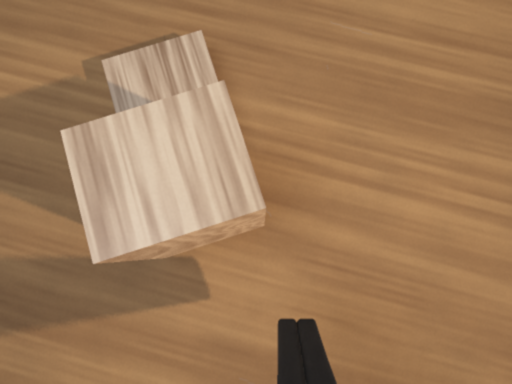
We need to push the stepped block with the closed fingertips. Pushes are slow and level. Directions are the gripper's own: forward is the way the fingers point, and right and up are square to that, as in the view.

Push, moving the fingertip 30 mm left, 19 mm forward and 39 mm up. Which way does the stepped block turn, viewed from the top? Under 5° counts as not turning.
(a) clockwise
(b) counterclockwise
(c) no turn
c
